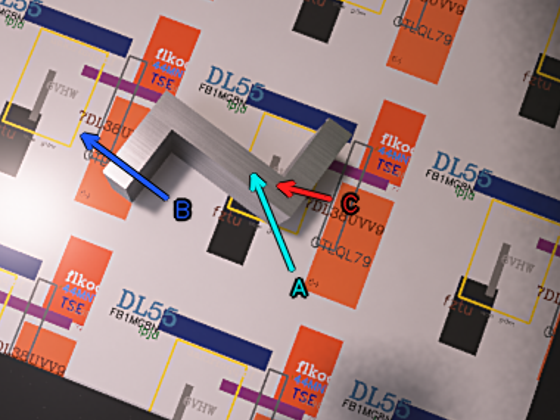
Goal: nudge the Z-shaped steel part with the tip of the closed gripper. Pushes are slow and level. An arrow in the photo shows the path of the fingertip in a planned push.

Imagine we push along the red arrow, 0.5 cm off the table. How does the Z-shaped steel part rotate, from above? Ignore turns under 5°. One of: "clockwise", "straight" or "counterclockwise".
straight
